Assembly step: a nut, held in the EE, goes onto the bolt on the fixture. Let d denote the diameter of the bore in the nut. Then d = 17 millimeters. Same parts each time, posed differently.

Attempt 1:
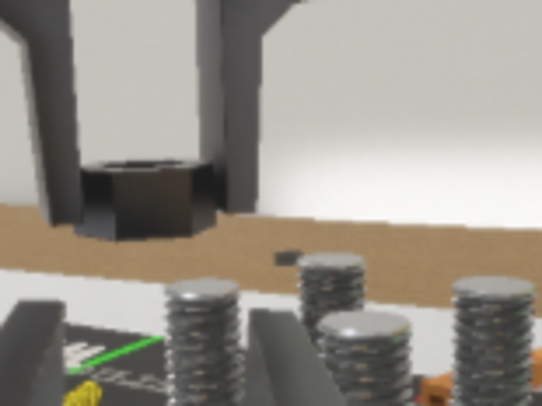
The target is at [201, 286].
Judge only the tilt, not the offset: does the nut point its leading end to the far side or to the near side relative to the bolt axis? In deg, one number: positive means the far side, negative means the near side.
0

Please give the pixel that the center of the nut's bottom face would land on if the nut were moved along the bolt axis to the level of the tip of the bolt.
[148, 278]

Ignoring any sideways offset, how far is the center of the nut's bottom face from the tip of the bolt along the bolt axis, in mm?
9.9 mm

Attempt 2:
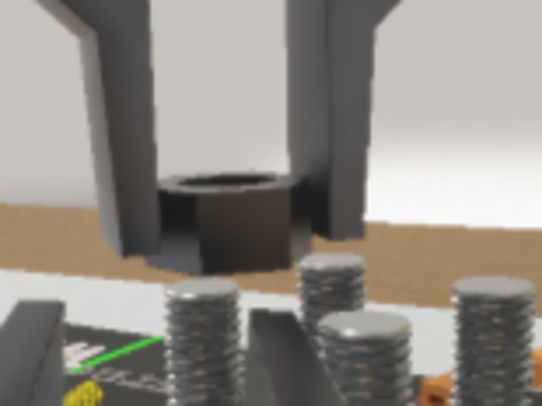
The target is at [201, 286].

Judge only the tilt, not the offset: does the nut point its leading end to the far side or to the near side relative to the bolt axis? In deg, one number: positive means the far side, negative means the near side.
+1

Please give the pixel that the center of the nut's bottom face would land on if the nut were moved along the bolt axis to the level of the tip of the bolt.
[231, 312]

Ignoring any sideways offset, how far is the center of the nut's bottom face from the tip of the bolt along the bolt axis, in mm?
9.3 mm

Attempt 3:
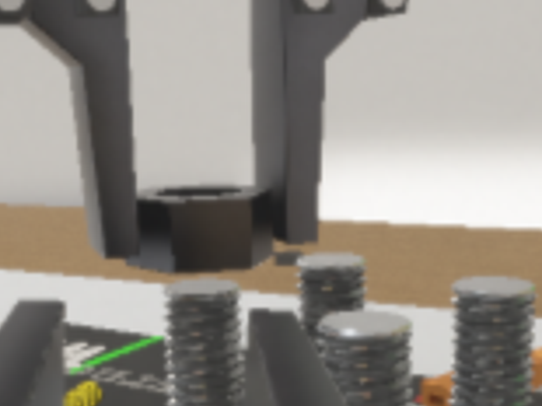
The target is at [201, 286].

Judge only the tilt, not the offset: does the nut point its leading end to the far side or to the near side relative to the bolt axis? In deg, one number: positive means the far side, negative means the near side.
0

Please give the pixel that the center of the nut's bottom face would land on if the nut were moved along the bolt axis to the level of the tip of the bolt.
[201, 286]

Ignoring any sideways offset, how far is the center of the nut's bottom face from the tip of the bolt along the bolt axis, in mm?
5.1 mm

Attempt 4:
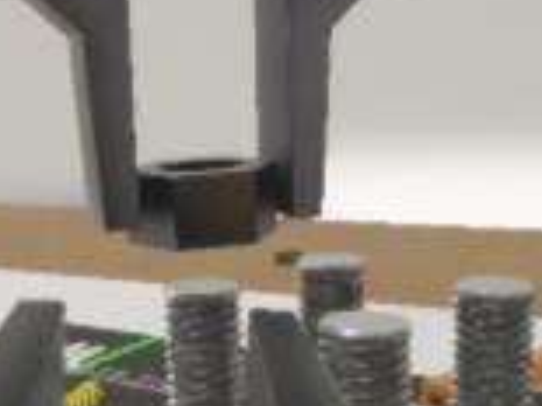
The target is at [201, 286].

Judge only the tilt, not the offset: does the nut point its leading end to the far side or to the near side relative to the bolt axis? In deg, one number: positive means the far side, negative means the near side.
+2

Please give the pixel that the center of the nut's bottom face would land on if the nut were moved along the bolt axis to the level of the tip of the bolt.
[206, 288]

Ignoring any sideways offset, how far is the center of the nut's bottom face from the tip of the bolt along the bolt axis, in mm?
10.4 mm

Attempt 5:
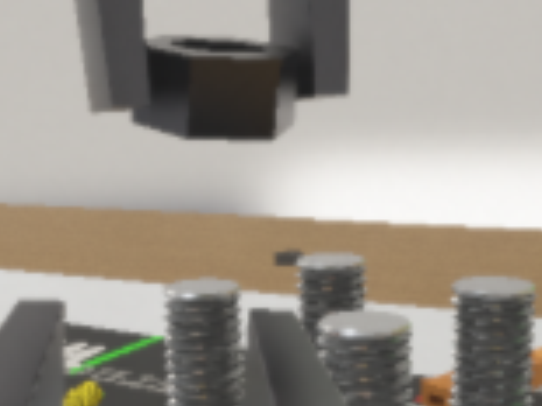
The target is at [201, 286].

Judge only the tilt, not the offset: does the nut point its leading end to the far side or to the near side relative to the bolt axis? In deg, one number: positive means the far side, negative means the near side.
+9

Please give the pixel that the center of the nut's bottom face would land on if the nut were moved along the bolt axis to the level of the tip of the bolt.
[219, 301]

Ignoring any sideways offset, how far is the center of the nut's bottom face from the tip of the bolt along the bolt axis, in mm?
32.0 mm
